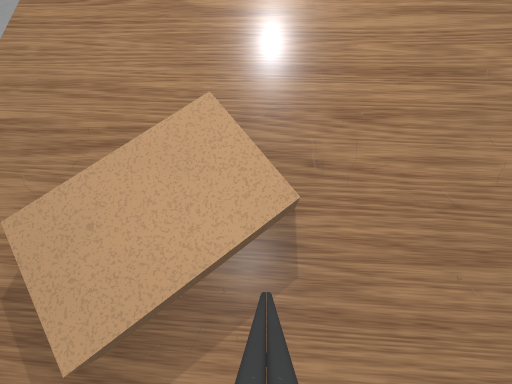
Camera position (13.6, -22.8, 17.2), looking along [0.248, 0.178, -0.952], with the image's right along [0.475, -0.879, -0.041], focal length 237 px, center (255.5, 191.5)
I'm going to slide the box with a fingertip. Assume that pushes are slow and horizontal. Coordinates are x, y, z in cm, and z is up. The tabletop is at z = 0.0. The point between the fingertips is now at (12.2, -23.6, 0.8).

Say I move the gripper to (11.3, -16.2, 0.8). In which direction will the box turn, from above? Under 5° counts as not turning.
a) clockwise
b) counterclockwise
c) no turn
a

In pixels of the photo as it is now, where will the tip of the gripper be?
(164, 250)

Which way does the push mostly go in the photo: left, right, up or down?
left

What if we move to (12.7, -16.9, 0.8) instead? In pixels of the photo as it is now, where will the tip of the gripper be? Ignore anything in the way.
(183, 236)

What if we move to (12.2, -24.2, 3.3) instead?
(276, 305)

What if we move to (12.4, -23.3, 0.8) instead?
(263, 288)
